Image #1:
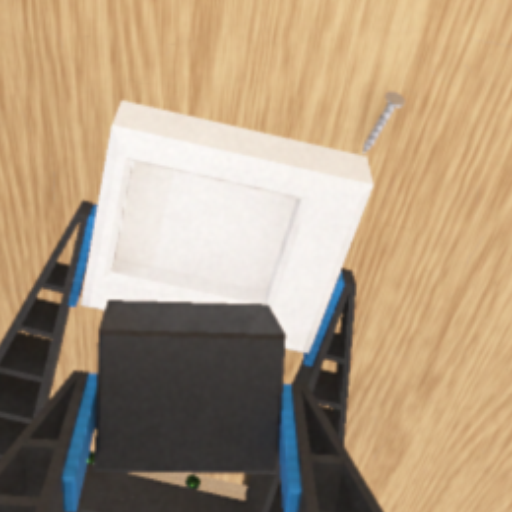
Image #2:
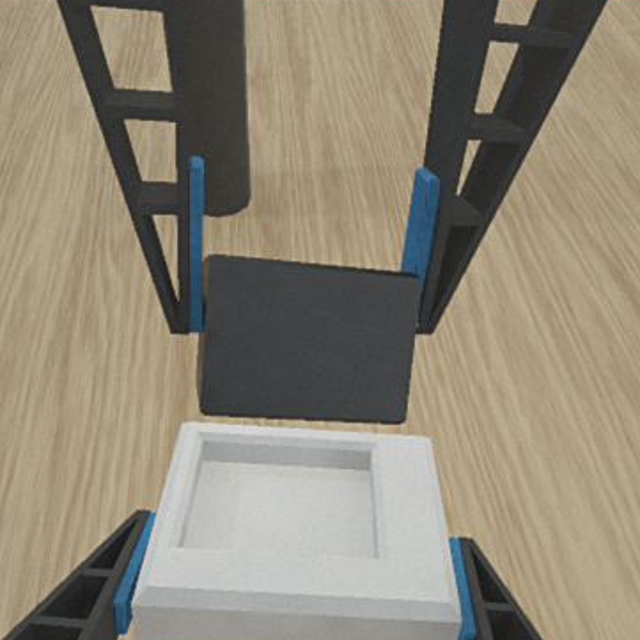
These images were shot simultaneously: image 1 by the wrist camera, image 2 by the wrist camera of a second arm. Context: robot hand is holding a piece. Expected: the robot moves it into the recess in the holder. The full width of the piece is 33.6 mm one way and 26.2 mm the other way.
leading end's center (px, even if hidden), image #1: (186, 361)
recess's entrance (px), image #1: (202, 240)
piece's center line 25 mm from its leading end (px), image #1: (190, 404)
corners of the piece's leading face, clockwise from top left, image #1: (111, 302), (264, 306), (258, 419), (107, 416)
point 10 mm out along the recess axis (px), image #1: (198, 265)
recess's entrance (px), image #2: (283, 489)
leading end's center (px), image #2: (292, 405)
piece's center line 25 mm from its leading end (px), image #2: (305, 263)
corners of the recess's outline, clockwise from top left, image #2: (202, 435), (372, 446), (380, 553), (177, 542)
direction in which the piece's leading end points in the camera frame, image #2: [-0.09, 0.99, 0.14]
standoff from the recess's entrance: 30.4 mm
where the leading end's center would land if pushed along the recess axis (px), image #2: (285, 525)
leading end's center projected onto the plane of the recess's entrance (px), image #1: (197, 275)

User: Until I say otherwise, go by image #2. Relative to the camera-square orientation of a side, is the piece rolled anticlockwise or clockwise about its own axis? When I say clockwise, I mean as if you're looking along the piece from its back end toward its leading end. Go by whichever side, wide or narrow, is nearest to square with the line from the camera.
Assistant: anticlockwise

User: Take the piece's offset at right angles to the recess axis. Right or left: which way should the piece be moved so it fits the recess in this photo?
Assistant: left

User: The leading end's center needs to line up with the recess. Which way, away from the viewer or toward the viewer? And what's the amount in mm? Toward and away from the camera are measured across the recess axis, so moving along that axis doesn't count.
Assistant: away, 10.3 mm

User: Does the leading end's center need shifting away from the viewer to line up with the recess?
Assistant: yes

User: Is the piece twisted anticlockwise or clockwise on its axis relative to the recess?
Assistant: anticlockwise

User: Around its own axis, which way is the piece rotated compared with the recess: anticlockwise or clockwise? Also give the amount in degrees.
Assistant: anticlockwise, 10.0 deg

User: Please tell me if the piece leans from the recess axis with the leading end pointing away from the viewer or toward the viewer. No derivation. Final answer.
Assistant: toward

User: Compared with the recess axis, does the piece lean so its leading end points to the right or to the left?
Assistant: left

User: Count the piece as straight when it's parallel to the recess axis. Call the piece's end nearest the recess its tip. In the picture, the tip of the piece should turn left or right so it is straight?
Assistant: right

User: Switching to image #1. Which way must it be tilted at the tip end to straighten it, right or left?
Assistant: right
